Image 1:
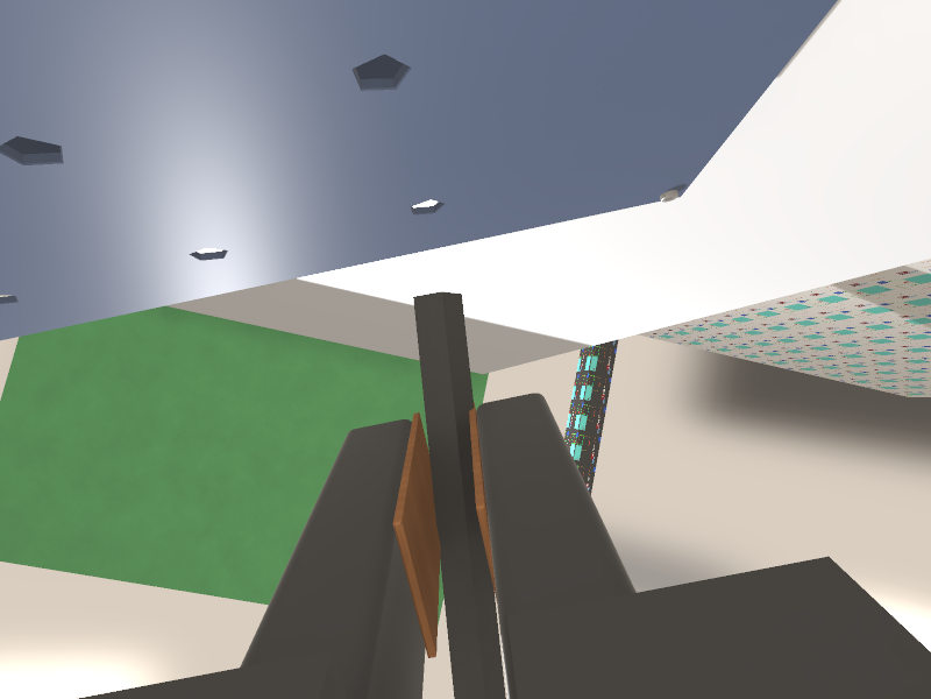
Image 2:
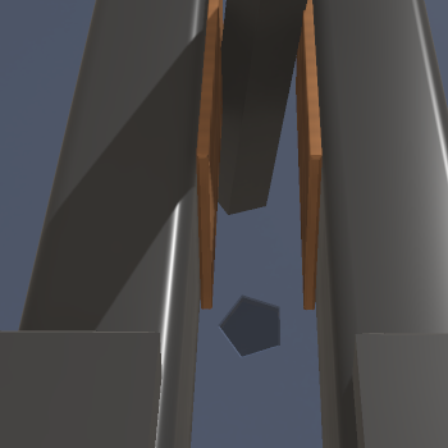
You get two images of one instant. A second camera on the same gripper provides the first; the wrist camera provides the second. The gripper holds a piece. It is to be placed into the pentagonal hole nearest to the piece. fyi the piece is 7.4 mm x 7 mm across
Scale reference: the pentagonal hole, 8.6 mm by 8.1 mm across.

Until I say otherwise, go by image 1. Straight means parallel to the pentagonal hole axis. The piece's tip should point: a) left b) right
a
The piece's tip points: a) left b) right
b
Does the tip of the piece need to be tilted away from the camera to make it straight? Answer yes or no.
yes
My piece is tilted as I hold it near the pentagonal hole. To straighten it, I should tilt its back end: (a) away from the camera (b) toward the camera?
b
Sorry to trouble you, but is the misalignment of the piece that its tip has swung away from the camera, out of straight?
No
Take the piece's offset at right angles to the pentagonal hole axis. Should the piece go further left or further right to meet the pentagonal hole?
left
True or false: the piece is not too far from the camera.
False
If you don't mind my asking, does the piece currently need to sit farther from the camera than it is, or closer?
closer
